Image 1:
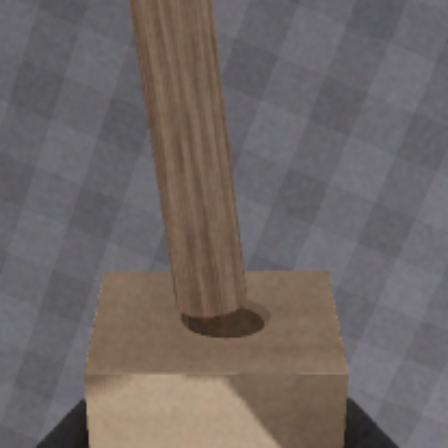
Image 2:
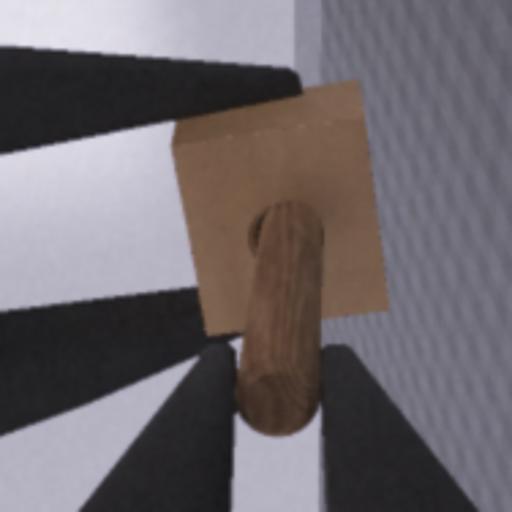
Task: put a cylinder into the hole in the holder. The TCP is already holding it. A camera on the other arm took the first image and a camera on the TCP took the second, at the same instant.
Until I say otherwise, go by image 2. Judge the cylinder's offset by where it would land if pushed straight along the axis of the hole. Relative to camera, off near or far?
Near
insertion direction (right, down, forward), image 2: [0.01, -0.48, 0.88]
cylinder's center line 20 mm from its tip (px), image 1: (190, 147)
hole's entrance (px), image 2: (286, 238)
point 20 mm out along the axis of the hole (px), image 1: (226, 152)
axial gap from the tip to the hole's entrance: 0.5 mm
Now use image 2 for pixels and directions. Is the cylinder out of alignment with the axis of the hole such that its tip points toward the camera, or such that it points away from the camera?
away
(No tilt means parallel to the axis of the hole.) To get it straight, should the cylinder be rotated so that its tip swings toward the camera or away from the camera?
Toward the camera
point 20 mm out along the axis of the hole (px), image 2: (286, 295)
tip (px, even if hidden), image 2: (292, 228)
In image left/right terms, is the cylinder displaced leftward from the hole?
No
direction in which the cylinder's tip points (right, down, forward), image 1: [0.12, 0.83, 0.55]
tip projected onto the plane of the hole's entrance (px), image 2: (292, 227)
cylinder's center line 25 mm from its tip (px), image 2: (287, 279)
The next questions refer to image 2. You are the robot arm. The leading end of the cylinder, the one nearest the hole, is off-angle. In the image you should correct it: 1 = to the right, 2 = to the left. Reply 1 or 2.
2
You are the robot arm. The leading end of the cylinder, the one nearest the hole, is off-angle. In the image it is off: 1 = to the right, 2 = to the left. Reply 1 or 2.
1
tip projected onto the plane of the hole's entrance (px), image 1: (213, 313)
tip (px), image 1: (213, 309)
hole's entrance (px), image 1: (225, 317)
